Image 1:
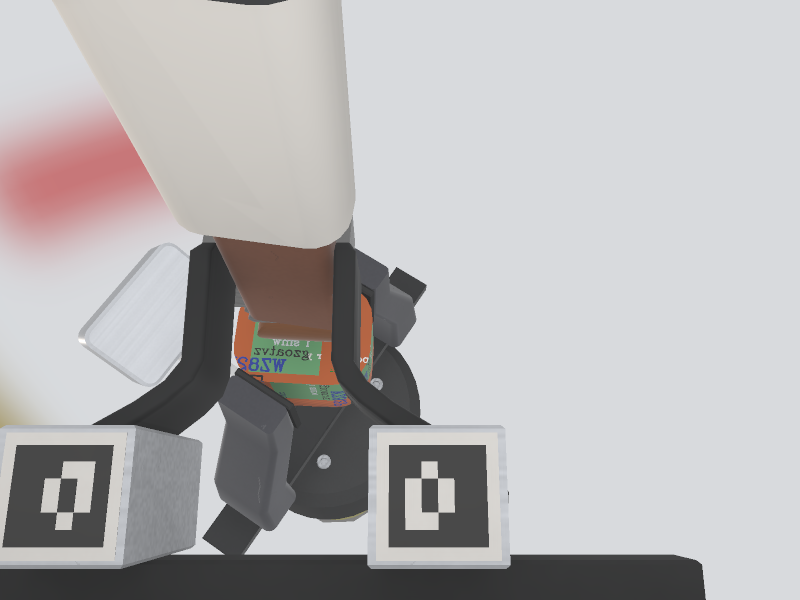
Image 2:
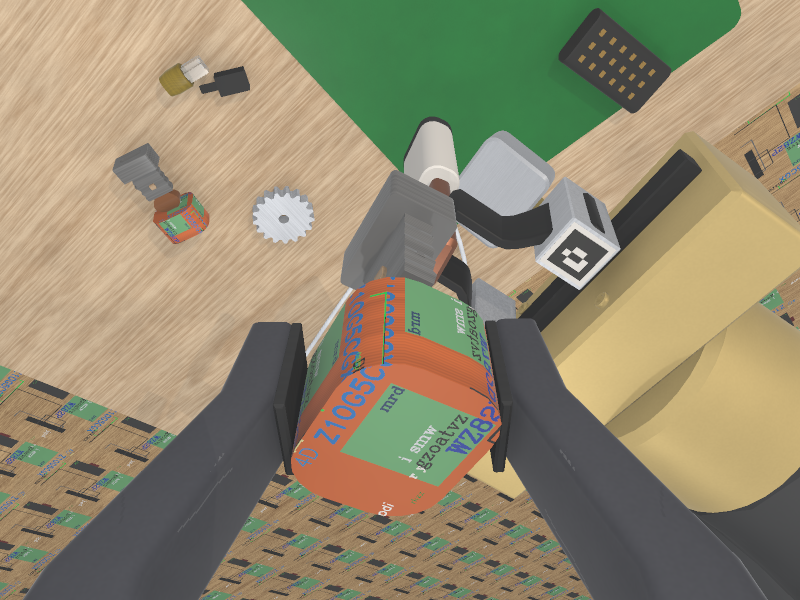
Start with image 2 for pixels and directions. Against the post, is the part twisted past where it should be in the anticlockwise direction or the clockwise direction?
clockwise
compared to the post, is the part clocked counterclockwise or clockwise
clockwise
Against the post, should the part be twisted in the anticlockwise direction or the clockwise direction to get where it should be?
anticlockwise
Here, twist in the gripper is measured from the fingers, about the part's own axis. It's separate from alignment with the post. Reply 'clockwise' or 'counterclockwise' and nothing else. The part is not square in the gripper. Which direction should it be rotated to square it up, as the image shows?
counterclockwise
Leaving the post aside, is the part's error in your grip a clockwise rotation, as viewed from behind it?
Yes
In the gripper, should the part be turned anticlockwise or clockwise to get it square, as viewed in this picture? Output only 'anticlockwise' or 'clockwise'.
anticlockwise
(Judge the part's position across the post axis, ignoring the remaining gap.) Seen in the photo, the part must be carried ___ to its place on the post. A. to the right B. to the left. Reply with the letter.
A
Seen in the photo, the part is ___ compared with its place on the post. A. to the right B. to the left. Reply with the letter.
B
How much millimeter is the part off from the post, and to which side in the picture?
10.3 mm to the left
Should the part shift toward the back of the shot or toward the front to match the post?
Toward the back
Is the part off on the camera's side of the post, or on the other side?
the camera's side
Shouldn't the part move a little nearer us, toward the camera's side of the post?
No
